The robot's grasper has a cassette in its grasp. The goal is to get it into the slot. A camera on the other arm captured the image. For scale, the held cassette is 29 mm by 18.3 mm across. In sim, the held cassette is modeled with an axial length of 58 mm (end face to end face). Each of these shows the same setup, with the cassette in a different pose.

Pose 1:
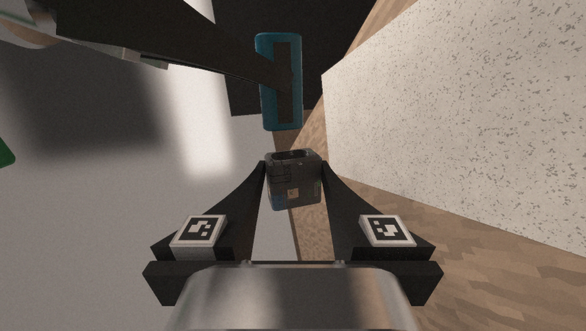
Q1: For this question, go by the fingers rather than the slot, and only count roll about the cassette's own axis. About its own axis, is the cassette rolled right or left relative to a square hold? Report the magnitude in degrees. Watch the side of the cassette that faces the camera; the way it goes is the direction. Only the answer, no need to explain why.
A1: 0°

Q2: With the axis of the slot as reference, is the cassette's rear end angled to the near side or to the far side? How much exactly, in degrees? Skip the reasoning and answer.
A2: 0°

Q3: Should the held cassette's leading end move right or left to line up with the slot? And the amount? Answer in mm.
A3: 4.6 mm right

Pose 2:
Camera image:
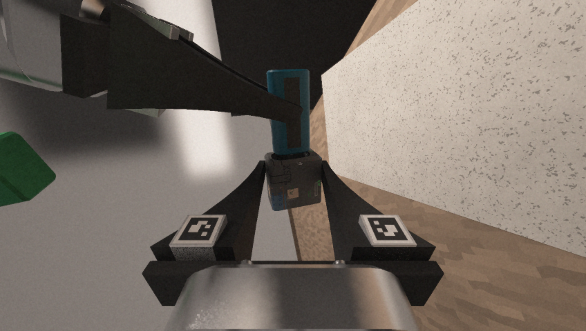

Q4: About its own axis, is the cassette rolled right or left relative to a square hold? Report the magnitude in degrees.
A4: 0°

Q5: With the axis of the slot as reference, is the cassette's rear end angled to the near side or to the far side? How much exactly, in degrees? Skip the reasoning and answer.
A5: 0°

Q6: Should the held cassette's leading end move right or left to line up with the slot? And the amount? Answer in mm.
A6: 0.9 mm left

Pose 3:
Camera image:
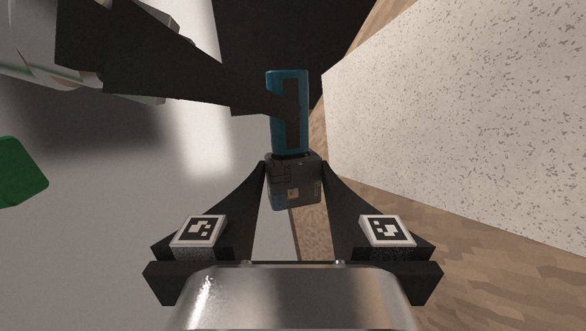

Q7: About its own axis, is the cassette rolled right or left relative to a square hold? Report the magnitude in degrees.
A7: 0°

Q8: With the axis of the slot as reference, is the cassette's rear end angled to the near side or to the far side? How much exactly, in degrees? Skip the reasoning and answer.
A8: 0°

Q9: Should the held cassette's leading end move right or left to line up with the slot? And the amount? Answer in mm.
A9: 0.0 mm

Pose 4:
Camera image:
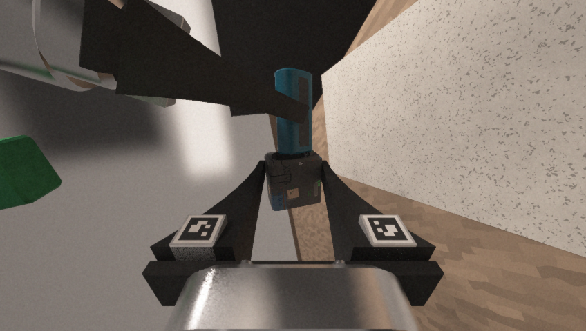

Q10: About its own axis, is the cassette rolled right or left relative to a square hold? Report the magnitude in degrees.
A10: 30° right

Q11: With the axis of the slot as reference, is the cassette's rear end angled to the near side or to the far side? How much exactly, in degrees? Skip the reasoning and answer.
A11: 12° to the far side

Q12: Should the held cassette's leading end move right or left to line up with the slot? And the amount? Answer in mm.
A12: 4.0 mm left

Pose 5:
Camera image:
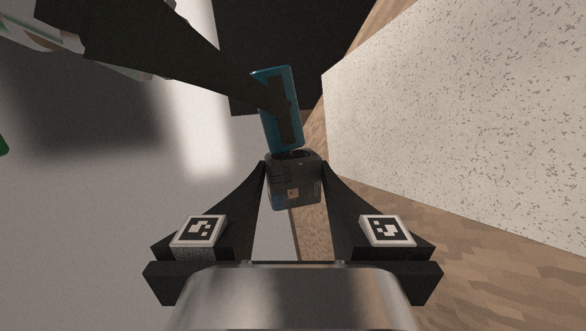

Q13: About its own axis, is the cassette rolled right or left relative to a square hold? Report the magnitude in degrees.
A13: 1° right

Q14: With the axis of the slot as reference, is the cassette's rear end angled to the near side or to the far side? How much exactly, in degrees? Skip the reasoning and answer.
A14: 0°

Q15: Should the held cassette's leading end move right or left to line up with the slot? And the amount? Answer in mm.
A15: 2.1 mm right
